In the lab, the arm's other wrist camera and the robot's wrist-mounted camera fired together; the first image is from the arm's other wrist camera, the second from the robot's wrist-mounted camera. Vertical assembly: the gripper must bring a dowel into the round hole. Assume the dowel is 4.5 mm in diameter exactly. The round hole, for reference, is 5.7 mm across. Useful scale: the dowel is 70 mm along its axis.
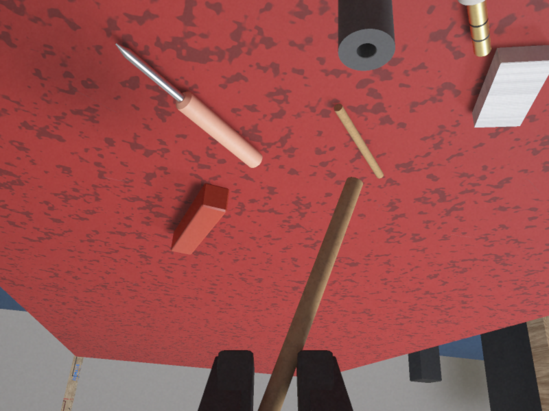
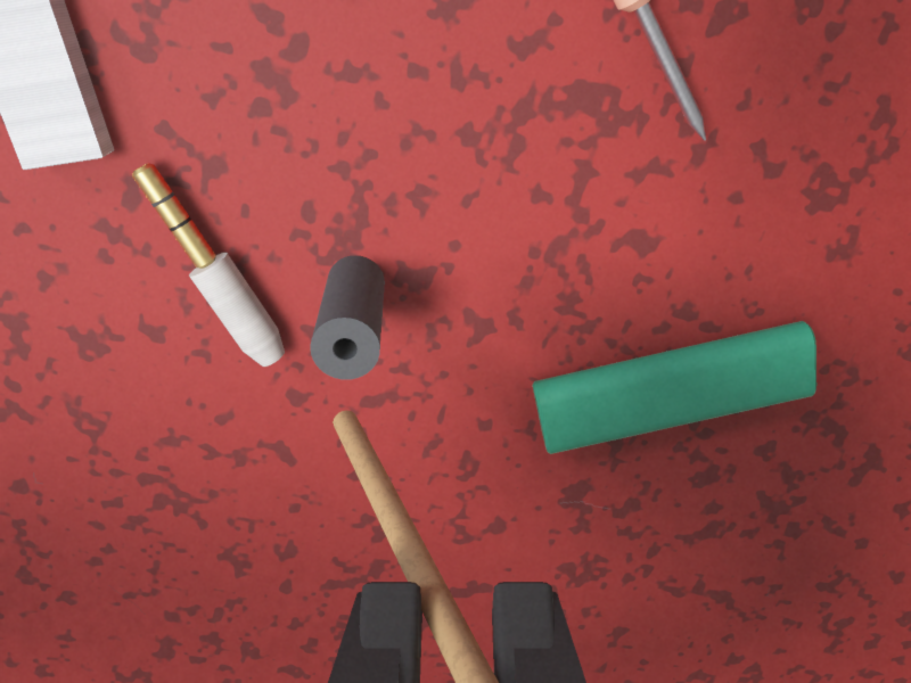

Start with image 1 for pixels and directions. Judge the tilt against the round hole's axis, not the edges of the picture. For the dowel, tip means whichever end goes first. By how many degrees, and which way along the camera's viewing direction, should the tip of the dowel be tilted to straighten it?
4° toward the camera

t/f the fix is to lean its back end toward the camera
false

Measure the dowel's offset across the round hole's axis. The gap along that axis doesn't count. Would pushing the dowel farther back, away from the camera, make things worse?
Yes

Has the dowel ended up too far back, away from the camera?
Yes

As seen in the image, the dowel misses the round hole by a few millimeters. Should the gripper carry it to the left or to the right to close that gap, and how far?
To the right, 4.2 mm

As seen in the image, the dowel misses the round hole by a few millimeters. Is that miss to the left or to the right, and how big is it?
To the left, 4.2 mm

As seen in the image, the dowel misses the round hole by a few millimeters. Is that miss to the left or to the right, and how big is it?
To the left, 4.2 mm

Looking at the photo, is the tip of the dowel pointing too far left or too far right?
It's pointing too far right.

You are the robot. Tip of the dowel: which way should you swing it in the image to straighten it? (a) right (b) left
b
